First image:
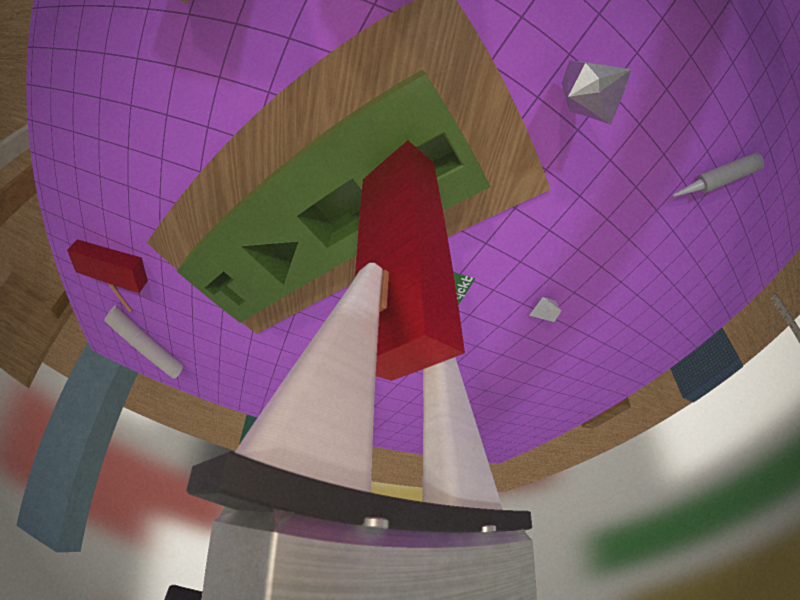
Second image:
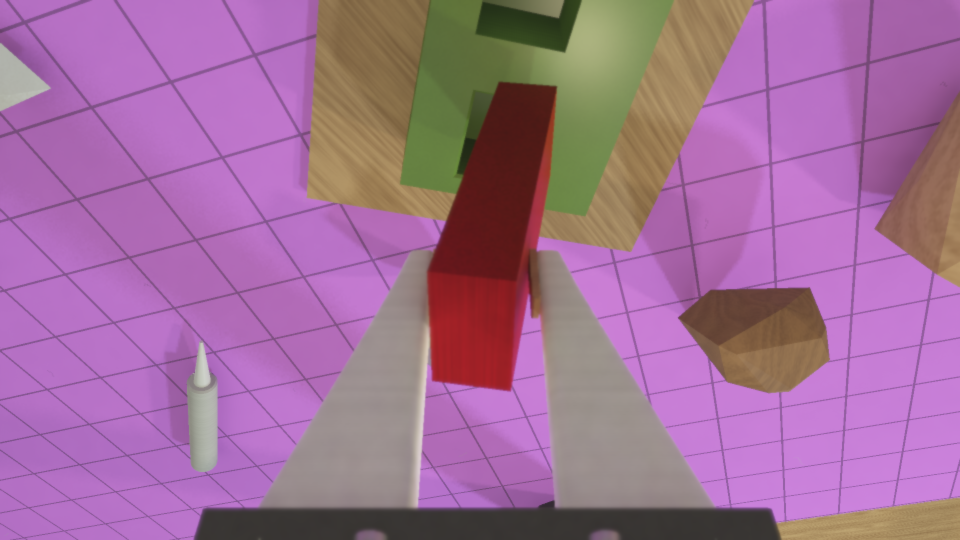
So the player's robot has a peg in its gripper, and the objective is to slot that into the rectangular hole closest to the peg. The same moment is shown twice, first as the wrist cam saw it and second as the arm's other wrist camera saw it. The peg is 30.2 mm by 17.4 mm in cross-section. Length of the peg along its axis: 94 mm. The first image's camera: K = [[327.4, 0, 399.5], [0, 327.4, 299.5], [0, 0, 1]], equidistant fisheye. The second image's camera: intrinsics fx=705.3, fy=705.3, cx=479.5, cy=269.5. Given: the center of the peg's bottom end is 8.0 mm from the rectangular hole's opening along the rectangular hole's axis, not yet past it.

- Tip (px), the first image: (397, 170)
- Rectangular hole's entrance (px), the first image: (424, 165)
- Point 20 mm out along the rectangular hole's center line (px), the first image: (427, 181)
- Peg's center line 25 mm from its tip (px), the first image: (399, 203)
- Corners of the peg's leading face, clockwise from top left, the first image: (362, 179), (407, 139), (434, 162), (388, 198)
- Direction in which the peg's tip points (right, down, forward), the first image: [-0.03, -0.84, 0.55]
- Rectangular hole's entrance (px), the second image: (494, 141)
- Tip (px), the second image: (525, 130)
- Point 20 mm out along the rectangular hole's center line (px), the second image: (495, 177)
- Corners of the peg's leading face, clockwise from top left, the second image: (498, 81), (557, 85), (550, 175), (496, 170)
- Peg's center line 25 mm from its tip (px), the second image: (515, 169)
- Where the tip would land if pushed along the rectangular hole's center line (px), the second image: (524, 116)
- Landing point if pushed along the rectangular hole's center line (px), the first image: (398, 164)

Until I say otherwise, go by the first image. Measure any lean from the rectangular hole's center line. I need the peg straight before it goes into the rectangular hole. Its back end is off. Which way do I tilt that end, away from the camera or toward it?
Toward the camera.

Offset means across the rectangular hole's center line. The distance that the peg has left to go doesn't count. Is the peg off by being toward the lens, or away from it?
Toward the lens, 0.8 mm.

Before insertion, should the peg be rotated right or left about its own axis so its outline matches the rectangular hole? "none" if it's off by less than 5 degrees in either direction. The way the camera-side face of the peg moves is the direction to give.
Right

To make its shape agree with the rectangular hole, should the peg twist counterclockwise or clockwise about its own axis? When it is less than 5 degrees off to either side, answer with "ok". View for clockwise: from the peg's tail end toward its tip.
Clockwise

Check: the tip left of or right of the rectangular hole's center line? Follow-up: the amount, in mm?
13.2 mm left

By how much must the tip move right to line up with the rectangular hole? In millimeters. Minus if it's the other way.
+13.2

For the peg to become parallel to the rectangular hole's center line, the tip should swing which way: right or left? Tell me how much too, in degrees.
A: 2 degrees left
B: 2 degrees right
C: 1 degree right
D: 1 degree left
B

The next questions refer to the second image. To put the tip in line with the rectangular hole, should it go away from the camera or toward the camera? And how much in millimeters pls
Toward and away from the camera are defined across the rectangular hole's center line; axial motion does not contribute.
8.5 mm away

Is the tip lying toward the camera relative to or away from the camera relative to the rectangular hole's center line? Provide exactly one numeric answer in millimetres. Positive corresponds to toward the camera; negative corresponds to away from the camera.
+8.5
